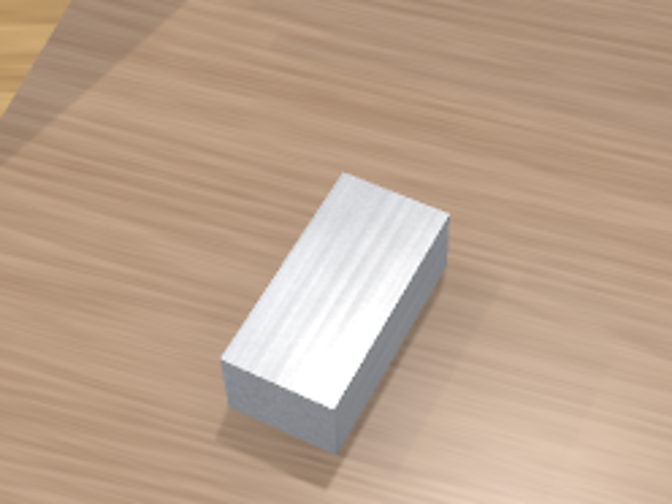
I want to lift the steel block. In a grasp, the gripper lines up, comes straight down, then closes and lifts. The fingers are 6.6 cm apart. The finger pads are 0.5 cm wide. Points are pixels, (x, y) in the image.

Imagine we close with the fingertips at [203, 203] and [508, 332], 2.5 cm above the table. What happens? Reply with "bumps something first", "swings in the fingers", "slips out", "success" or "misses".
misses
